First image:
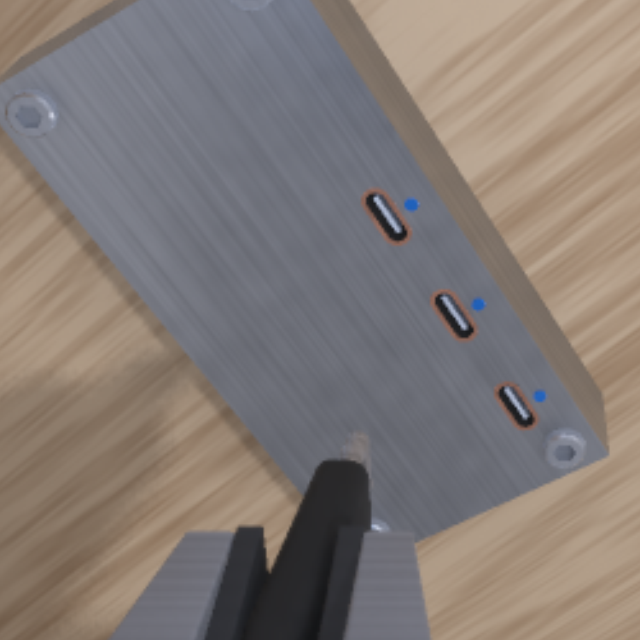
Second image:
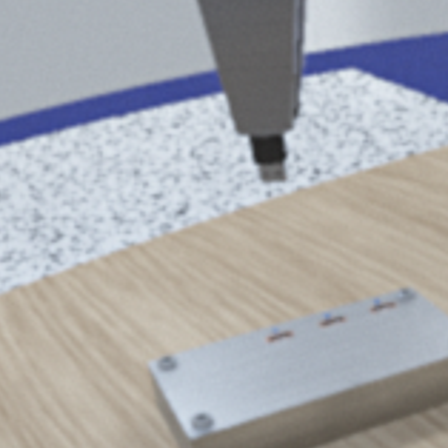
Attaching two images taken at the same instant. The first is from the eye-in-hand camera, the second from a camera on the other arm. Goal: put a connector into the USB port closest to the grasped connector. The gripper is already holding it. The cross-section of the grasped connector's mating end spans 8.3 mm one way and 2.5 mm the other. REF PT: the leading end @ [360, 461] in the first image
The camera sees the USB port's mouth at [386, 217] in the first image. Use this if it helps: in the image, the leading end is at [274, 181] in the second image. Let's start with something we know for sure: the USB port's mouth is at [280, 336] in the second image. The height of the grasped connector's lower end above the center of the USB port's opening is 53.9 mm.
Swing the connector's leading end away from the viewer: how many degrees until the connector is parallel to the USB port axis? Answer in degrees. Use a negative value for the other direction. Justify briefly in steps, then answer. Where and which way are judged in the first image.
Leading end at [360, 461]
20 mm back along its center line: [312, 580]
If it were straight, that would be at [337, 590]
The difference has a component of 4.4 px toward the viewer
At about 7.94 px/mm, that's 4.4 / 7.94 = 0.6 mm
Its rear end leans asin(0.6 / 20) = 2° that way, so its leading end points away from the viewer
So: -2
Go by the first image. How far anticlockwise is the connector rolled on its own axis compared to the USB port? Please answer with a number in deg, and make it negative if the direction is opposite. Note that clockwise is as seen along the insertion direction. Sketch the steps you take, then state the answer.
Across its leading end, its midline runs from [349, 460] to [371, 462]
Matched to the USB port, that would run from [350, 465] to [369, 457]
So it's rolled about 30° clockwise
So: -30
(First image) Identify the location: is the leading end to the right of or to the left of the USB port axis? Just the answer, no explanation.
Right
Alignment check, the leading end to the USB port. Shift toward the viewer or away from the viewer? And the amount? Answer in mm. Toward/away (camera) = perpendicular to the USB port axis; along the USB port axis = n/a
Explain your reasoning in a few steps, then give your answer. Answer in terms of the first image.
The first image: leading end at [360, 461], USB port at [386, 217]
The second image: leading end at [274, 181], USB port at [280, 336]
Let g be the gap along the axis, d the offset away from the first image's camera, and s the offset to the right in the first image
s ≈ 2.4 mm
In the first image it looks 26.8 mm out along the axis: 0.45 g + 0.89 d - 0.01 s = 26.8
In the second image it looks 47.4 mm out along the axis: 0.87 g - 0.19 d + 0.46 s = 47.4
Solving: g = 53.8 mm, d = 2.9 mm
So: 2.9 mm toward
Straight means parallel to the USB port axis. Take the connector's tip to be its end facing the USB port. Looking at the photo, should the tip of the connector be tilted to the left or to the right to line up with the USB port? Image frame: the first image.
To the left.
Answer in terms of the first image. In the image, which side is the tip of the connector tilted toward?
Right
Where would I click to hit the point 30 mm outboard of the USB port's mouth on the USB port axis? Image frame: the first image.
[365, 322]
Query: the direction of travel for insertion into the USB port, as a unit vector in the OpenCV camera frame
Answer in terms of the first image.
[0.00, -0.47, 0.88]
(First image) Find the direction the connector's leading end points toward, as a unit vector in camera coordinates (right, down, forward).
[0.11, -0.42, 0.90]
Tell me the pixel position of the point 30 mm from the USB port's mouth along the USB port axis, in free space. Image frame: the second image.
[270, 254]
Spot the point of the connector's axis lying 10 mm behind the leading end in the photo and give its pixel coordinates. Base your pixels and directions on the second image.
[269, 152]
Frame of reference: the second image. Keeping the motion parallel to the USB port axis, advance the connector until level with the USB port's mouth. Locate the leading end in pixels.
[290, 333]
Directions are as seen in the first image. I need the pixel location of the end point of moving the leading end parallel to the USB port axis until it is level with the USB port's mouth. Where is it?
[399, 237]
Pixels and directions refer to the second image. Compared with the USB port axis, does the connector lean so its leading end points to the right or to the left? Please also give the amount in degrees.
4° right
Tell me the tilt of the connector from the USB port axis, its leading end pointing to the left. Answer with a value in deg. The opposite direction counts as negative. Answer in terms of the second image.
-4
